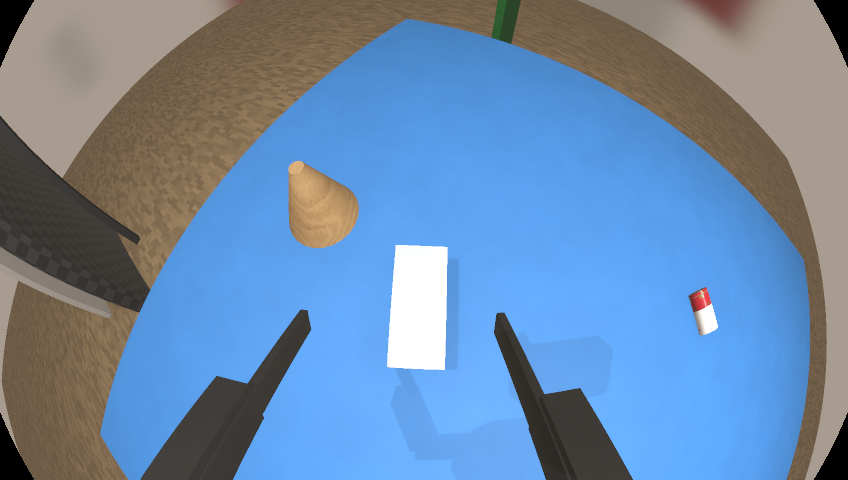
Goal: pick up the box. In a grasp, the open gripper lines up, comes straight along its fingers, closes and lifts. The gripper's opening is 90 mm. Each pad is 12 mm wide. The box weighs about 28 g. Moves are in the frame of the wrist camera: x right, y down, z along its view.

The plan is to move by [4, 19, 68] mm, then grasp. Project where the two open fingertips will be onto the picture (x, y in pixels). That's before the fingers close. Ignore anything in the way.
[352, 320] and [476, 321]

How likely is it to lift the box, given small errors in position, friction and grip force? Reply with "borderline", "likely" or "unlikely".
likely
